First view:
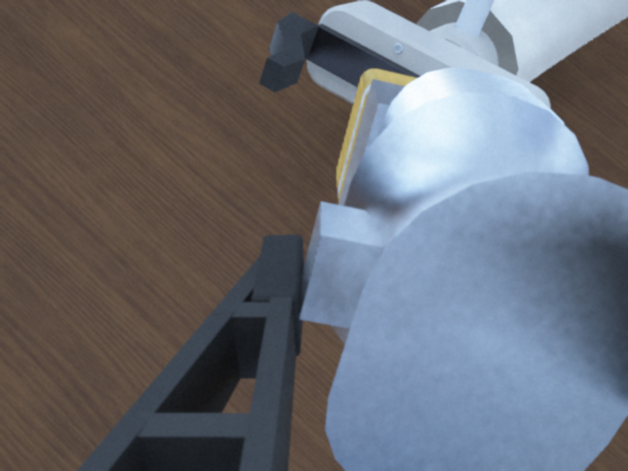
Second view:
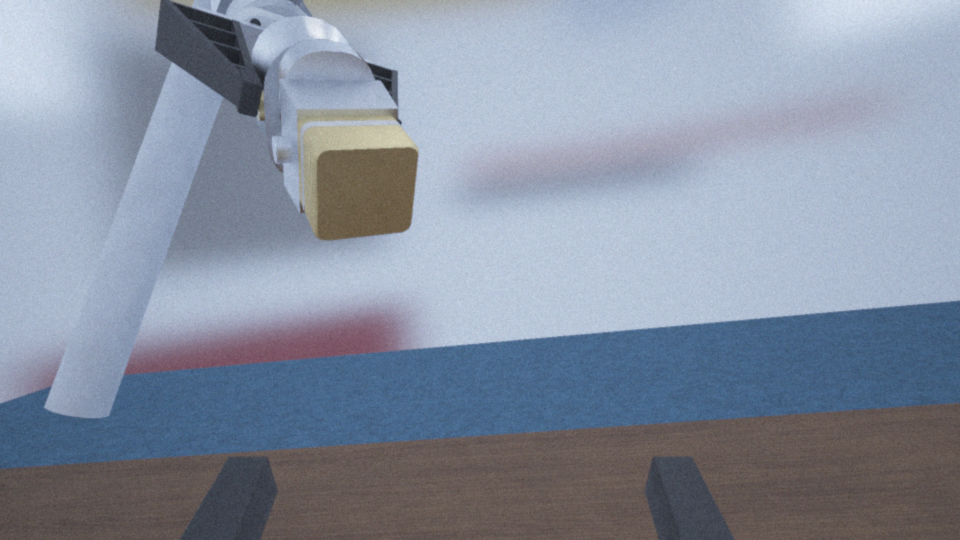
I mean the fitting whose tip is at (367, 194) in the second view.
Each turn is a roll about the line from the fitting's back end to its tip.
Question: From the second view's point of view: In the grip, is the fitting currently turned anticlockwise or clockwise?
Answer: anticlockwise

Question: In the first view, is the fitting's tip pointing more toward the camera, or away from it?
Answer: away

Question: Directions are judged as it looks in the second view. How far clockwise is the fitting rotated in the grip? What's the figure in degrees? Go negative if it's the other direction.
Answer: -14
